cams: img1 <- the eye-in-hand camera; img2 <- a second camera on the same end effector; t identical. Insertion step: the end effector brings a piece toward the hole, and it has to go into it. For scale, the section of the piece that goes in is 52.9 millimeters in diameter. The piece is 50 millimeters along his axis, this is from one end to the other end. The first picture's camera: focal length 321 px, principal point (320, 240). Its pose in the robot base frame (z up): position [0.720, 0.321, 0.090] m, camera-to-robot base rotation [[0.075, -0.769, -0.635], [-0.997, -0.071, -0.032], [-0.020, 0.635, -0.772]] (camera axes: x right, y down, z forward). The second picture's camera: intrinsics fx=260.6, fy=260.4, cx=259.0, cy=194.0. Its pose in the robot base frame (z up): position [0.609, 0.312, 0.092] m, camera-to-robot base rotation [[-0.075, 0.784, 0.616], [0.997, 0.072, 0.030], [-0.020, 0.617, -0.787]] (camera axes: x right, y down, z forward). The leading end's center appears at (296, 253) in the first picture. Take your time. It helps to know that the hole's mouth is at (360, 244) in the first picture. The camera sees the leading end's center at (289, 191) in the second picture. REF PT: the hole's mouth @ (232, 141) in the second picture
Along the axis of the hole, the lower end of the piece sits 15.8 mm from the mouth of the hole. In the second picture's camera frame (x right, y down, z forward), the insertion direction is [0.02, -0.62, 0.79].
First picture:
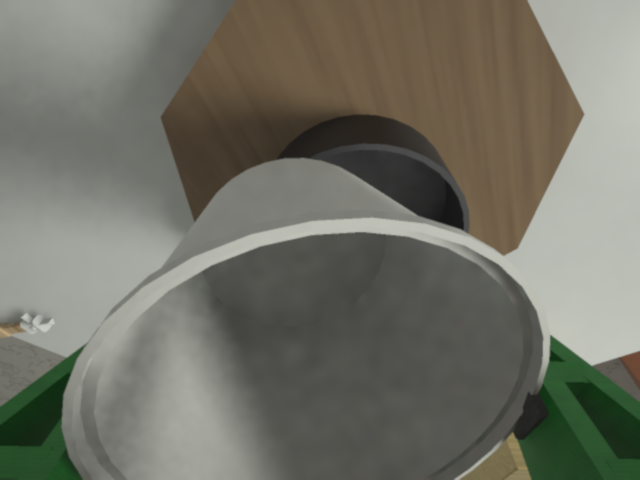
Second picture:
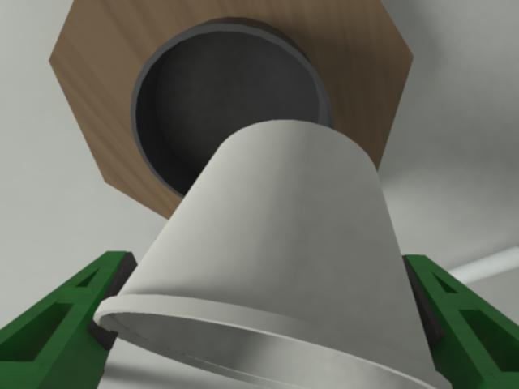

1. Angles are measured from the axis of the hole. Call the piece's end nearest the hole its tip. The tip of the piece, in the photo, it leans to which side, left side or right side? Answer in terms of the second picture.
right
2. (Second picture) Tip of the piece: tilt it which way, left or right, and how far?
10° to the left
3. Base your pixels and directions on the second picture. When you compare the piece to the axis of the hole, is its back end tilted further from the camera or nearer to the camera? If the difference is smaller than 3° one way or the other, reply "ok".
Further
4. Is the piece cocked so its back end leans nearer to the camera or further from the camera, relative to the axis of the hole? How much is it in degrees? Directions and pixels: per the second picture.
12° further
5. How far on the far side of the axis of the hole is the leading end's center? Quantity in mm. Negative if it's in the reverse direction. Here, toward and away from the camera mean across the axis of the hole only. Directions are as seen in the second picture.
9
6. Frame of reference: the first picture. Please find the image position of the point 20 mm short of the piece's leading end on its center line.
(305, 298)
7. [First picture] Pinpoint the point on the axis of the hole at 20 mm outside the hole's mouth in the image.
(365, 289)
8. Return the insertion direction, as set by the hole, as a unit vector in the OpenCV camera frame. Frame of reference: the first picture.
[0.02, -0.64, 0.77]
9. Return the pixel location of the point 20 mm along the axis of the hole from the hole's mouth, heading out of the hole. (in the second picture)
(225, 172)
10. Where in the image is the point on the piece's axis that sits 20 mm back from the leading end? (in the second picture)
(280, 244)
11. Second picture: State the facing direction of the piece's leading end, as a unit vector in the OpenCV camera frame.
[0.20, -0.74, 0.64]
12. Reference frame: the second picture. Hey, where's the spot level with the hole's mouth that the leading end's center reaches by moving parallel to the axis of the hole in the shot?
(286, 165)
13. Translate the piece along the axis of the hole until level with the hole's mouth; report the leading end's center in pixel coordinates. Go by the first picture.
(300, 220)
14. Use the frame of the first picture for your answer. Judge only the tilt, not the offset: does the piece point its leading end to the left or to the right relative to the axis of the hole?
Left
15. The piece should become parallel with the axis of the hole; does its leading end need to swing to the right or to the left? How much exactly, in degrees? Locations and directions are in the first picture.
11° right
